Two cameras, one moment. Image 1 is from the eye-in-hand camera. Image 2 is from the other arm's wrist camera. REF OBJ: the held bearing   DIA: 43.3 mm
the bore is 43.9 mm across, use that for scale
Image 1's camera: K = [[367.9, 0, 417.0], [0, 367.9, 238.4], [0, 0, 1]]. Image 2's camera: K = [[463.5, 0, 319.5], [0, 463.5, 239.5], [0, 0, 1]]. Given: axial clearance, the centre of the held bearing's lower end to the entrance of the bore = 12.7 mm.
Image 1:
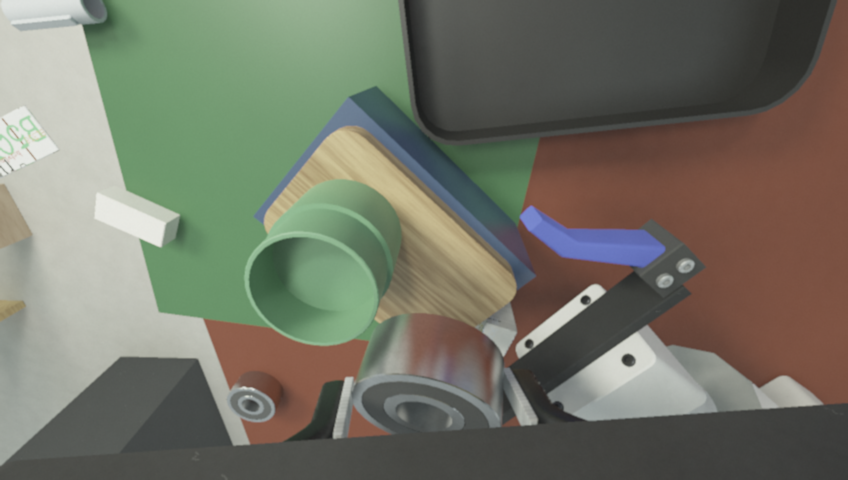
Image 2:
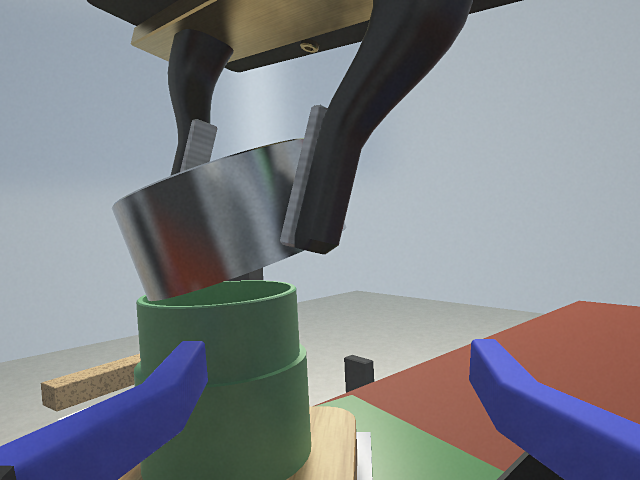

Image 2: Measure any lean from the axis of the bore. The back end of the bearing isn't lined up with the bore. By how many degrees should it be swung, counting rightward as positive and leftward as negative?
+17°
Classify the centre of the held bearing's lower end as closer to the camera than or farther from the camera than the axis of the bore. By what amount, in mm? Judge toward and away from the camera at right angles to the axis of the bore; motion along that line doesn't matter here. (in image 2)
Closer, 44.7 mm
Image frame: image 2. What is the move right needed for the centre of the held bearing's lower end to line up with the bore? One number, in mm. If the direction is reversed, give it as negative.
-8.1
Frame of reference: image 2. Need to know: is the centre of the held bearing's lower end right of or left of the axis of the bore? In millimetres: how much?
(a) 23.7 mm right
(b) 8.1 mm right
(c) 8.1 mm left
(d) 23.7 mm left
b
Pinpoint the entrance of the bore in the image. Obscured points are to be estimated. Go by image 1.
[311, 293]
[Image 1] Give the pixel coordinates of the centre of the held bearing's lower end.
[435, 356]
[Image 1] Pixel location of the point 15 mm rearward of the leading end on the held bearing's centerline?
[426, 401]
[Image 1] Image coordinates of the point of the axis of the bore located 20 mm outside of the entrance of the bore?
[288, 332]
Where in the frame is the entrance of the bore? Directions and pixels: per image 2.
[219, 291]
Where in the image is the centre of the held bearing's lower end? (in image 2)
[250, 260]
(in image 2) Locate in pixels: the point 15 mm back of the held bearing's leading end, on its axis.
[225, 193]
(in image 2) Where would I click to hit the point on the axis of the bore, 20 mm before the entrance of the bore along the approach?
[214, 226]
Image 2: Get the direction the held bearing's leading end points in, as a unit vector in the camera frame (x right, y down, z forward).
[0.33, 0.94, 0.09]
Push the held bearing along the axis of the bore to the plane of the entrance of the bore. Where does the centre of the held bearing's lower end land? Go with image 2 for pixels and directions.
[253, 319]
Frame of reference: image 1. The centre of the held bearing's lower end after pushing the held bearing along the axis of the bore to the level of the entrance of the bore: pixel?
[436, 329]
